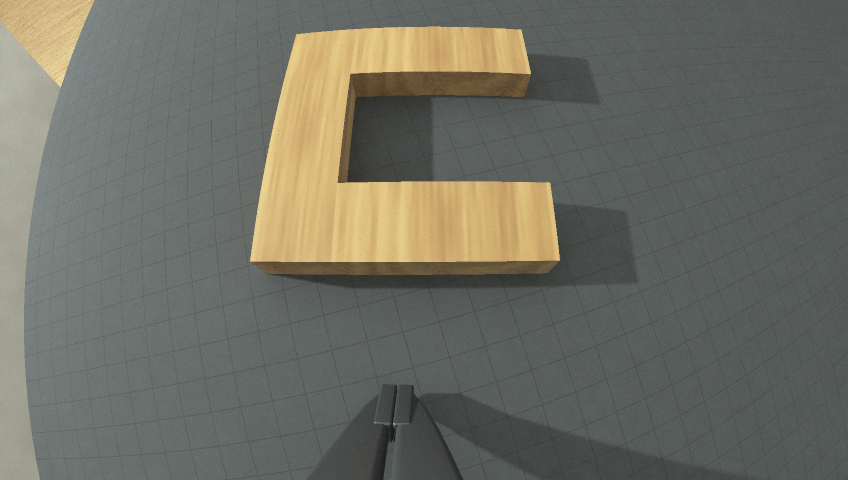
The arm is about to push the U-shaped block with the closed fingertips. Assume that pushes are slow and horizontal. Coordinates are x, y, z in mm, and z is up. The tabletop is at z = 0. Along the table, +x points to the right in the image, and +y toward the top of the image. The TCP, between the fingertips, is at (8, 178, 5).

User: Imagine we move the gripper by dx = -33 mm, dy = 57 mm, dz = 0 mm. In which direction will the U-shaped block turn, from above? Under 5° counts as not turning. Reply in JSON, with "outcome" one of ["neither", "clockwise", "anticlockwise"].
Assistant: {"outcome": "clockwise"}
